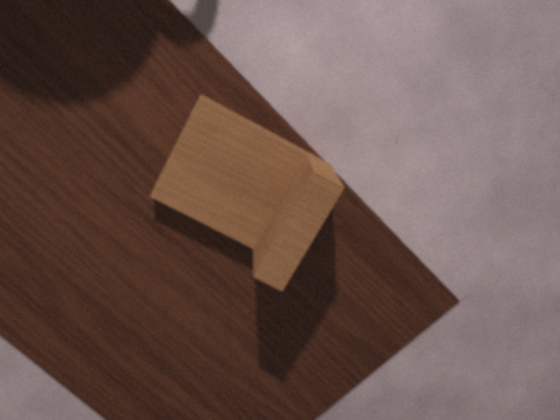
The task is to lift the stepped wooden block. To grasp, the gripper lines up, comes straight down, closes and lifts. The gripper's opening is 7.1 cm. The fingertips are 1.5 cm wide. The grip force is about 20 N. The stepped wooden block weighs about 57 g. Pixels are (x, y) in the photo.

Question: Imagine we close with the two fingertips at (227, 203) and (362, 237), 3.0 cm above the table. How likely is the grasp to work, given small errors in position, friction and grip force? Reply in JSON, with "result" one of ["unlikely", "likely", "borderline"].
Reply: {"result": "likely"}
